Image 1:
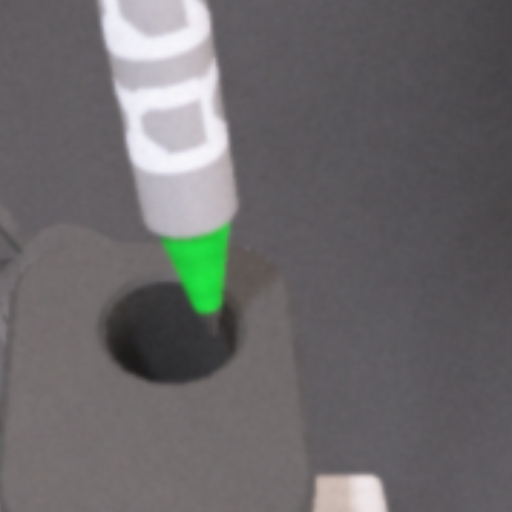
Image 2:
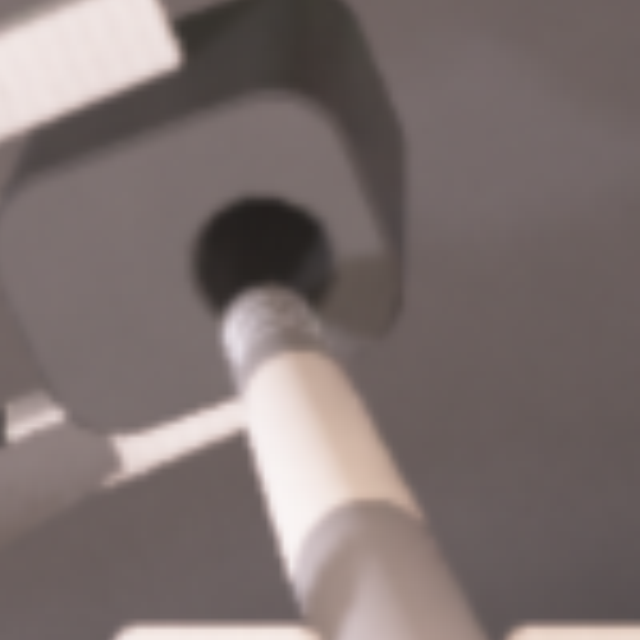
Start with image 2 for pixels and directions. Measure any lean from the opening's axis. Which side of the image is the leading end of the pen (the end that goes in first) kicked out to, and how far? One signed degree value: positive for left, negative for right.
4°
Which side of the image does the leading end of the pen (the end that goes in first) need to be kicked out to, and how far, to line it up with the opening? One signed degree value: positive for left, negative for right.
-4°
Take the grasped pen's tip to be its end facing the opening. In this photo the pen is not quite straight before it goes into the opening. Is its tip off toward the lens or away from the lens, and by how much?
Away from the lens, 13°
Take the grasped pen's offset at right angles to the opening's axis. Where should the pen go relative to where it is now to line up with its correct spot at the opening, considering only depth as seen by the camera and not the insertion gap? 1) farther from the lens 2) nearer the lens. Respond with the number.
2
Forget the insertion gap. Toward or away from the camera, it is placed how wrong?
Too far away from the camera
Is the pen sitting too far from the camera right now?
Yes
